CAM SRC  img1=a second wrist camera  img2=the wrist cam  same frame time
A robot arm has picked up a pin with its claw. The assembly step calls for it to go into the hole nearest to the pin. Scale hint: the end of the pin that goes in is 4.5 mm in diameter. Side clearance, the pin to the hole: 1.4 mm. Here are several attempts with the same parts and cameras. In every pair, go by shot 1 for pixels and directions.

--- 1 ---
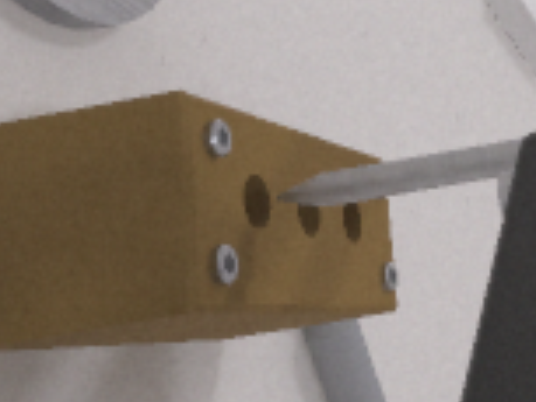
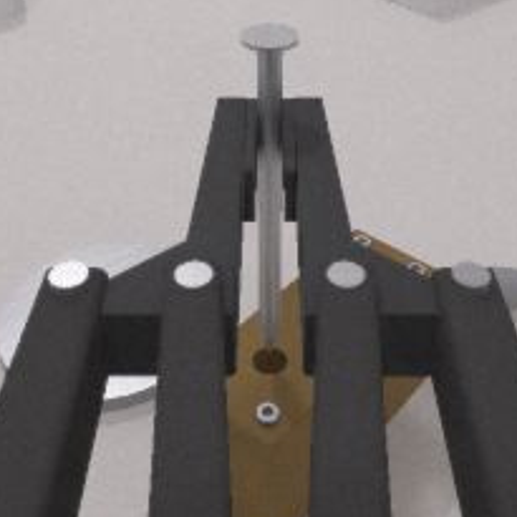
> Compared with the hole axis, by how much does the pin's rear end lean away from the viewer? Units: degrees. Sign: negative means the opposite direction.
0
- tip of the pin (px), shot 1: (277, 198)
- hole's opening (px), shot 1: (257, 201)
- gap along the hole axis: 3 mm

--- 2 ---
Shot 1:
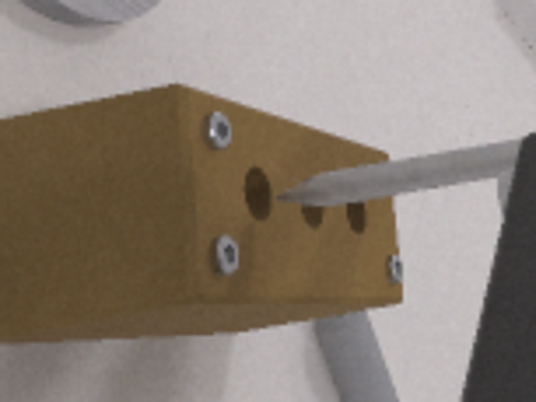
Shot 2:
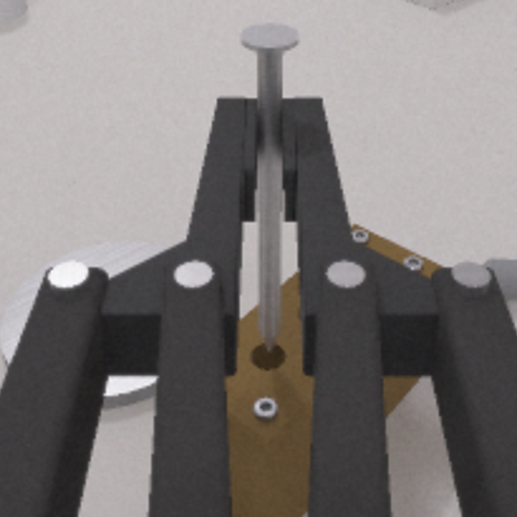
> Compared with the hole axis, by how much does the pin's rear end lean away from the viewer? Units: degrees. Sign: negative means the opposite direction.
1
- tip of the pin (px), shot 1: (277, 198)
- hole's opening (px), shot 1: (258, 193)
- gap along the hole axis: 3 mm

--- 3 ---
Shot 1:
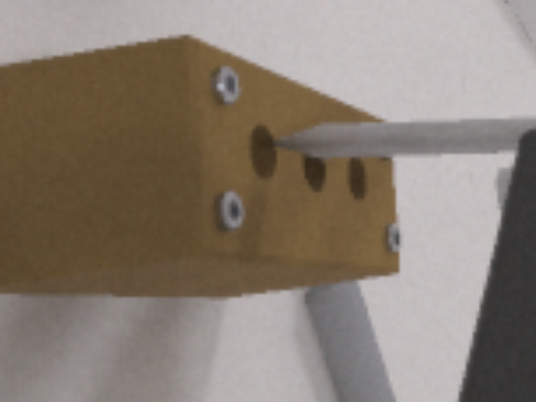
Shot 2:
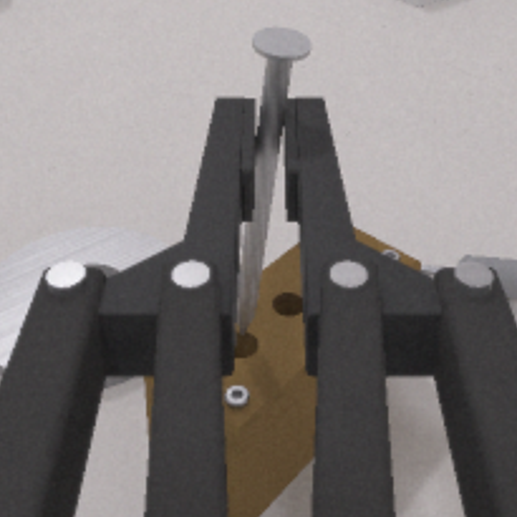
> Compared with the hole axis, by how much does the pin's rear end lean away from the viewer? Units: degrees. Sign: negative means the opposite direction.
-1
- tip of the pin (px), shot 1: (273, 143)
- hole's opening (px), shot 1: (263, 152)
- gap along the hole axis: 1 mm

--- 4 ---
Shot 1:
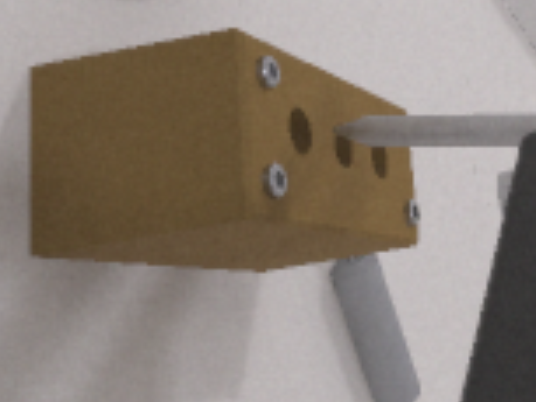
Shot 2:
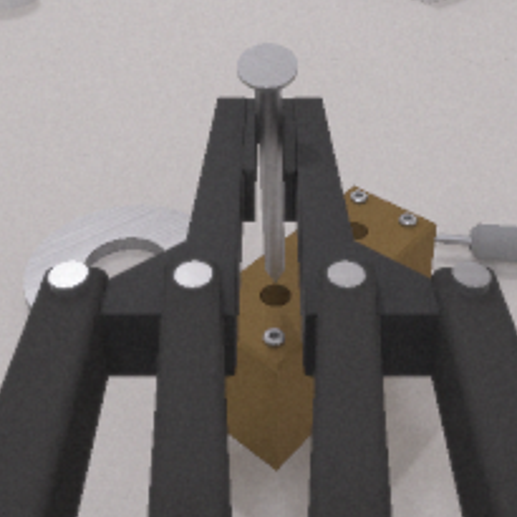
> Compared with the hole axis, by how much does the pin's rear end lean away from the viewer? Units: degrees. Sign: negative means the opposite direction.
-19
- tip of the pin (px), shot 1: (333, 130)
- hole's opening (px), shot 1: (300, 131)
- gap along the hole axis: 6 mm
